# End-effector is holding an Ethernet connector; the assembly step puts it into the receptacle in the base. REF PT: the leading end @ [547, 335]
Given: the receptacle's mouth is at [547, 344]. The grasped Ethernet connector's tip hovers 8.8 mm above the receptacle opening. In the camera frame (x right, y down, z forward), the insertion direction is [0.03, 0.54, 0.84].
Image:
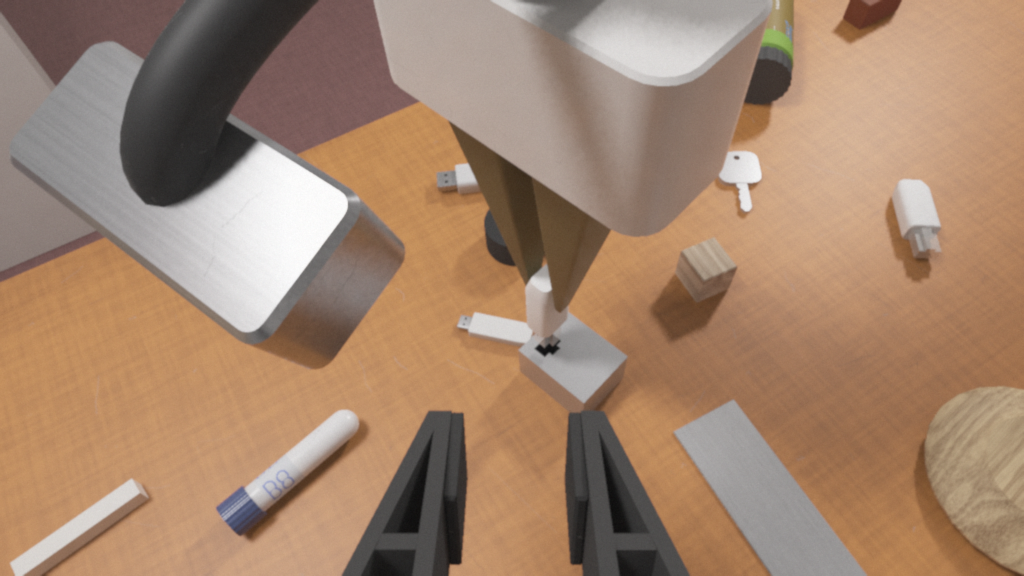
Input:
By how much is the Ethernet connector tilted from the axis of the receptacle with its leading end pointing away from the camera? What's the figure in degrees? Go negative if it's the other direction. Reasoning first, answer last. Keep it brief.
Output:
Leading end at [547, 335]
50 mm back along its center line: [547, 277]
If it were straight, that would be at [547, 277]
The difference has a component of 0.1 px closer to the camera
At about 1.98 px/mm, that's 0.1 / 1.98 = 0.1 mm
Its upper end leans asin(0.1 / 50) = 0° that way
So: 0
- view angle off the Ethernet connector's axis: 29°
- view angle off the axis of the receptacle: 28°
